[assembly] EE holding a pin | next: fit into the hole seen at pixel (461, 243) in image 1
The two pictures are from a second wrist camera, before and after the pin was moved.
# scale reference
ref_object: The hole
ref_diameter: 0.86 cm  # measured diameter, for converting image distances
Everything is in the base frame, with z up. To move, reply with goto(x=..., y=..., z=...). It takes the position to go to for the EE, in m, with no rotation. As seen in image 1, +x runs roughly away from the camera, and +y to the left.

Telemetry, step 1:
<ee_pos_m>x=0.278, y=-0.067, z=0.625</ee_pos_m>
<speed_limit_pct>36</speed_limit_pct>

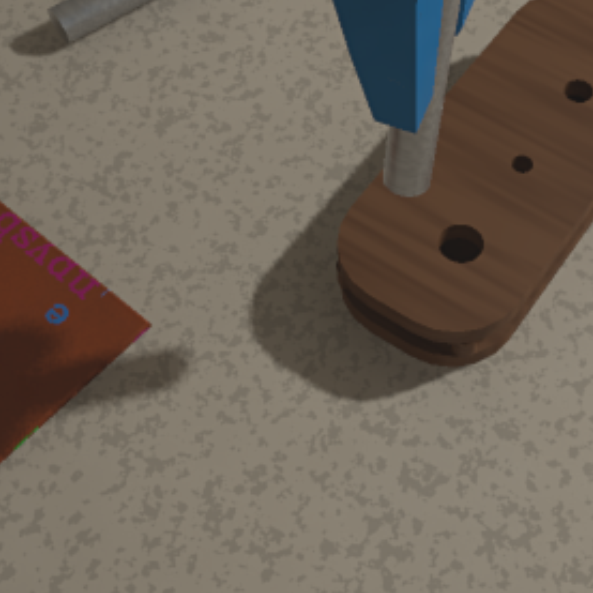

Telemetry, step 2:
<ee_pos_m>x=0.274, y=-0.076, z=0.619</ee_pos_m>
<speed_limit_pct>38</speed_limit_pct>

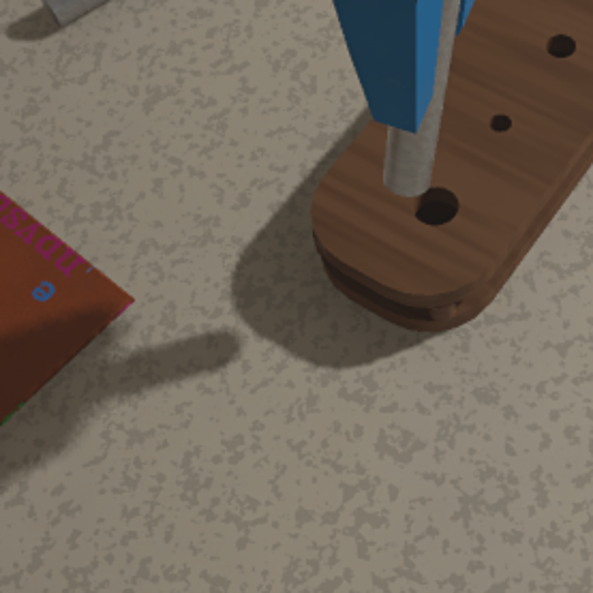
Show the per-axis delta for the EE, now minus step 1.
x=-0.004, y=-0.009, z=-0.006
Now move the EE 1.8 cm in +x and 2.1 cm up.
goto(x=0.292, y=-0.076, z=0.640)
